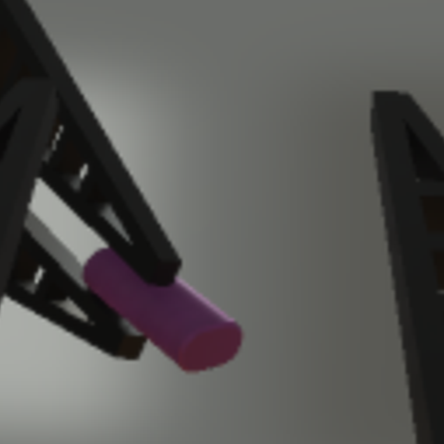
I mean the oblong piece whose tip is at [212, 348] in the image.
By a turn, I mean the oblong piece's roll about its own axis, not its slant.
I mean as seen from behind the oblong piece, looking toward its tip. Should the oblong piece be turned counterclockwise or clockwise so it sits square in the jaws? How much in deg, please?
18° counterclockwise

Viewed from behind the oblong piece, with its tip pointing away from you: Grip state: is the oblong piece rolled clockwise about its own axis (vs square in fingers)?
yes
